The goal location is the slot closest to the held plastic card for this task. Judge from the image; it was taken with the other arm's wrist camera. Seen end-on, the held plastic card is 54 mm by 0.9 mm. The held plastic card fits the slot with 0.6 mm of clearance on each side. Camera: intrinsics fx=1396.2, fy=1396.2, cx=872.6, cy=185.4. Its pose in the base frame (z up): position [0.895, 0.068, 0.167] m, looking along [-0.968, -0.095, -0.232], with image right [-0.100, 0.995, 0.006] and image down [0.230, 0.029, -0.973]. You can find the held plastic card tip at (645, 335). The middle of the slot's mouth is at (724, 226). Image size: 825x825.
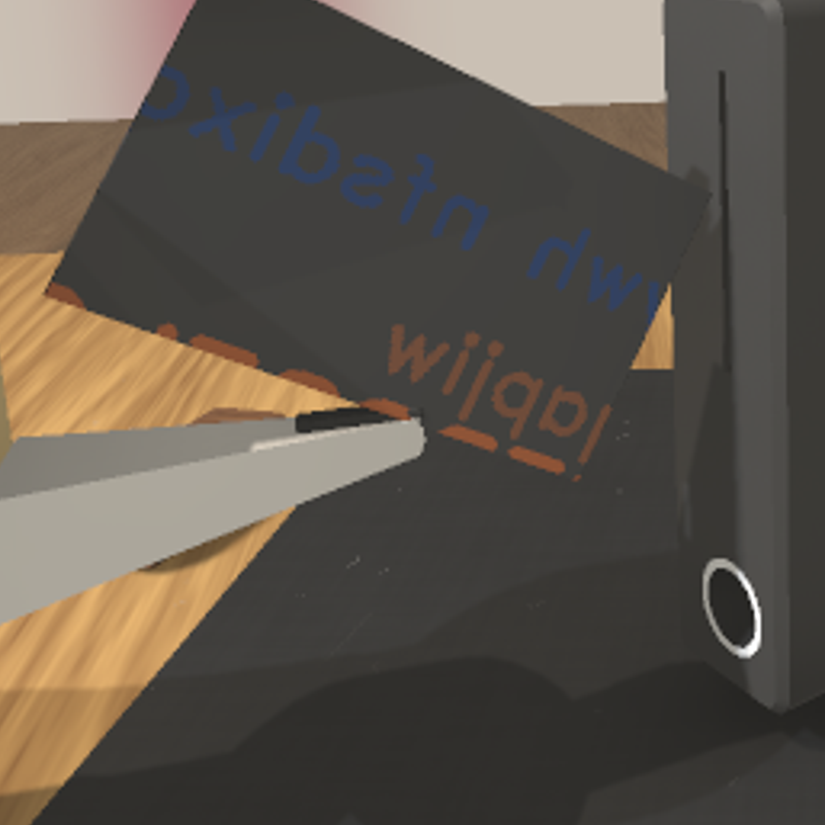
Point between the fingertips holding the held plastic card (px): (404, 200)
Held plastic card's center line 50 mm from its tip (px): (372, 221)
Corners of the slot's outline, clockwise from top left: (717, 72), (724, 74), (730, 373), (723, 369)
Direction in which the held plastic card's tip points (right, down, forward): [0.77, 0.41, 0.50]
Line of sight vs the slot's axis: 56 deg
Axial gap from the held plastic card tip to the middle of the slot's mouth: 17.1 mm
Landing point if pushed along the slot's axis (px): (726, 314)
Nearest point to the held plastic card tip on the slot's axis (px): (641, 243)

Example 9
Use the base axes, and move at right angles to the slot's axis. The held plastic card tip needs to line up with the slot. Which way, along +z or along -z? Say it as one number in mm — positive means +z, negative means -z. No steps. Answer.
16.4

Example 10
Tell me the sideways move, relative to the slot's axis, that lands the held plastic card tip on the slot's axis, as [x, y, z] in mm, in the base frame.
[-0.2, -0.2, 16.4]

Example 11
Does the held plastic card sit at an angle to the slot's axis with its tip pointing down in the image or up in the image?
Down

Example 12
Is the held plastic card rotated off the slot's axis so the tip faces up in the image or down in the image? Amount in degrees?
Down, 33 deg

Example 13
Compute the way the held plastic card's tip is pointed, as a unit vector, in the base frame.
[-0.46, 0.73, -0.51]

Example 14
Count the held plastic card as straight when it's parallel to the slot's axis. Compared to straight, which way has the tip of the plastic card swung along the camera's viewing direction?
Toward the camera

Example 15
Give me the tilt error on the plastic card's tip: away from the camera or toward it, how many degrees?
Toward the camera, 2°

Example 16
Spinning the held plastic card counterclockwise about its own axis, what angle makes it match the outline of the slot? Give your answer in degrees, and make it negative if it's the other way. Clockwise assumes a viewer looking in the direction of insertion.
-1

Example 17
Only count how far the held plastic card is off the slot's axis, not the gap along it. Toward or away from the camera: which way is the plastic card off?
Away from the camera
